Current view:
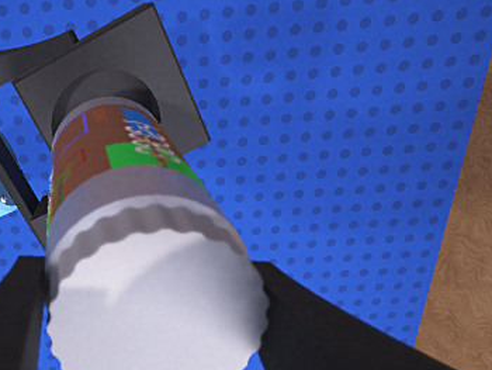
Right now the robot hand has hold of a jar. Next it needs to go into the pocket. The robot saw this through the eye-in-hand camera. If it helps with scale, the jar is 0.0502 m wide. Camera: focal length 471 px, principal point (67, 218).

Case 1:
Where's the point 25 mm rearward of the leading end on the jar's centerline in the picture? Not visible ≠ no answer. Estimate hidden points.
(113, 172)
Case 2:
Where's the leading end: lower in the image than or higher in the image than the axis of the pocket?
lower
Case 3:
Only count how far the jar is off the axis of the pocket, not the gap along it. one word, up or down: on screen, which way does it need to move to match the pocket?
up
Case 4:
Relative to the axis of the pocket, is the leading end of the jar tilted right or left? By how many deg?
0.4° right
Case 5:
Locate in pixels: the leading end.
(107, 152)
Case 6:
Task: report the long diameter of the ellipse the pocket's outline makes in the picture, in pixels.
111
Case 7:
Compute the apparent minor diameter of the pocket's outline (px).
107
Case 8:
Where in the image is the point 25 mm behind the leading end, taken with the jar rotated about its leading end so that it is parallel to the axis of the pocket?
(114, 169)
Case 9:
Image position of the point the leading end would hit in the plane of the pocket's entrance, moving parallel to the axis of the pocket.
(101, 136)
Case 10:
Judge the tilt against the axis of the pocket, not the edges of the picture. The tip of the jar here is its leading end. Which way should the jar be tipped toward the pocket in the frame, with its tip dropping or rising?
dropping
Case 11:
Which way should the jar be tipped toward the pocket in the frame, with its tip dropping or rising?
dropping
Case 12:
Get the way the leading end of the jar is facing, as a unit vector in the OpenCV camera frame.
[-0.01, -0.44, 0.90]
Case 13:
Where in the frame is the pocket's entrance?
(106, 125)
